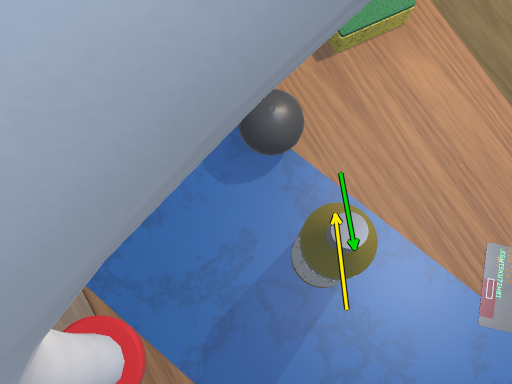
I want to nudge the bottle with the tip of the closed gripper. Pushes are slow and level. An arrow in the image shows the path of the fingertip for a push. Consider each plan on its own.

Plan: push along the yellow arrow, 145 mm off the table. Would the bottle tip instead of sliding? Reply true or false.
true

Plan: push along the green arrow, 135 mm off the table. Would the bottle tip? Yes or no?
Yes
